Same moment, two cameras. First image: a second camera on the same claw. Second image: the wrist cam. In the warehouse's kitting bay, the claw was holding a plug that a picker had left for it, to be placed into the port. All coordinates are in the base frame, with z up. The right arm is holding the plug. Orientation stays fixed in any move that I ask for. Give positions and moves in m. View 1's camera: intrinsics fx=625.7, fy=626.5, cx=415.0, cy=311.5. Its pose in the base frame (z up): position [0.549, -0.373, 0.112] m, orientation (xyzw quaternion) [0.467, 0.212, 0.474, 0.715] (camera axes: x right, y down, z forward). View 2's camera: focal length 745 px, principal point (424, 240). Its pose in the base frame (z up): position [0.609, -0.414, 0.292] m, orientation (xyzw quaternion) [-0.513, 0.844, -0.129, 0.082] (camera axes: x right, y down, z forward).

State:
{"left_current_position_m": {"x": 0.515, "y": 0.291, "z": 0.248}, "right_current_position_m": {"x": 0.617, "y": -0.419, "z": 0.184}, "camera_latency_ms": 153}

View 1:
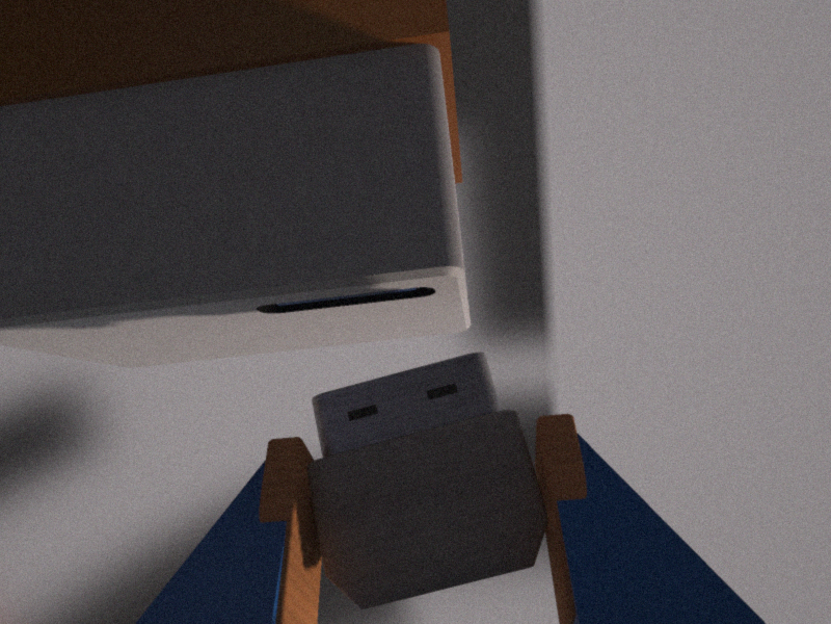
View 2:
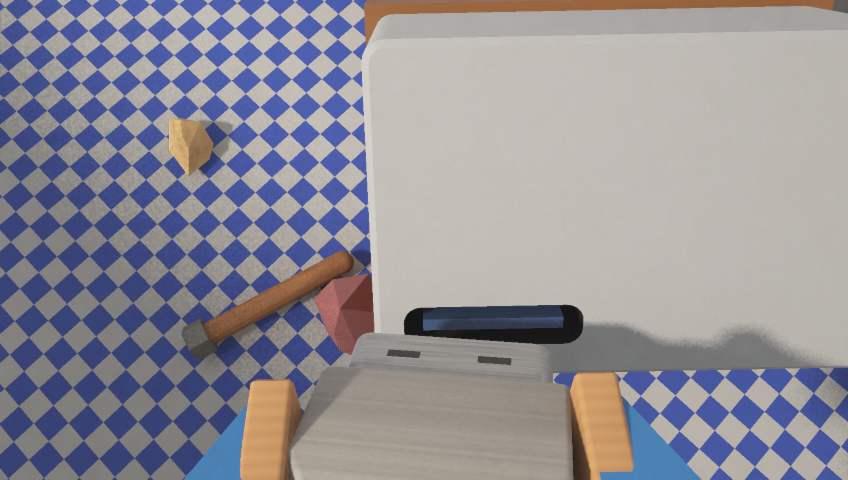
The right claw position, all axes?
{"x": 0.617, "y": -0.419, "z": 0.184}
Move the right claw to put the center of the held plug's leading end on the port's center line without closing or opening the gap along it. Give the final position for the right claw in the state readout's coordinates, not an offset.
{"x": 0.612, "y": -0.425, "z": 0.182}
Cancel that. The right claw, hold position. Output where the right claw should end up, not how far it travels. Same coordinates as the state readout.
{"x": 0.617, "y": -0.419, "z": 0.184}
